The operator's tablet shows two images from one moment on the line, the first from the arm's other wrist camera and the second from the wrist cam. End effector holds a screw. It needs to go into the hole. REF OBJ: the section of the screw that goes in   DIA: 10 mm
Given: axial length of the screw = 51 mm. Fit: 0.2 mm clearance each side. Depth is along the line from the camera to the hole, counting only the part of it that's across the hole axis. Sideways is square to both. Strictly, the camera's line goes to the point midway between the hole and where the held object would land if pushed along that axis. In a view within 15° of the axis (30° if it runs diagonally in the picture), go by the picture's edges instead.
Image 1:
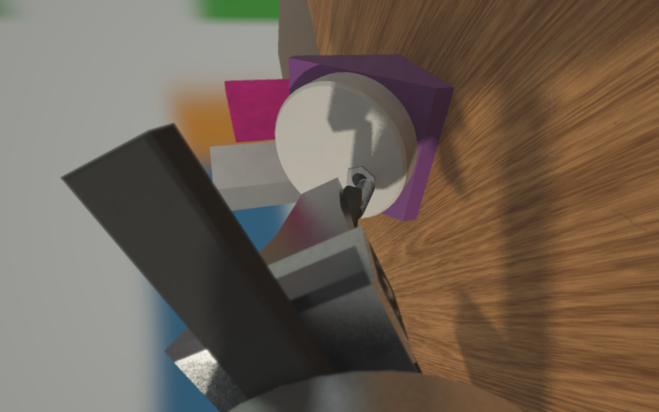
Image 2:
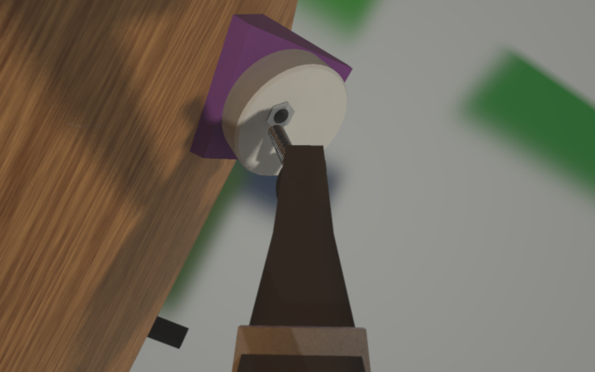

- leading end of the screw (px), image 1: (366, 186)
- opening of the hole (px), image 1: (360, 181)
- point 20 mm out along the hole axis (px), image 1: (344, 198)
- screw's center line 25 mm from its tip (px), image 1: (354, 209)
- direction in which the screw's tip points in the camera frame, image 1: [0.32, -0.50, 0.80]
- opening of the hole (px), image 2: (281, 116)
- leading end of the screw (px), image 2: (275, 130)
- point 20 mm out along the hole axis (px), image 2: (298, 135)
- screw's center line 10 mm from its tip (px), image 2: (281, 141)
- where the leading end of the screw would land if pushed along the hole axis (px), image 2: (268, 121)
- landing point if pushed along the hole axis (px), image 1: (373, 178)

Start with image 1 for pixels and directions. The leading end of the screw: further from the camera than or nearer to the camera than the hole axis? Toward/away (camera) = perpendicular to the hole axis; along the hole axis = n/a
nearer

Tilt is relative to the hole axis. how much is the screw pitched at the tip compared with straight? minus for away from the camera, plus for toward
-9.1°

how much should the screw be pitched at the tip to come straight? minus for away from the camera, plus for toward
+9.1°
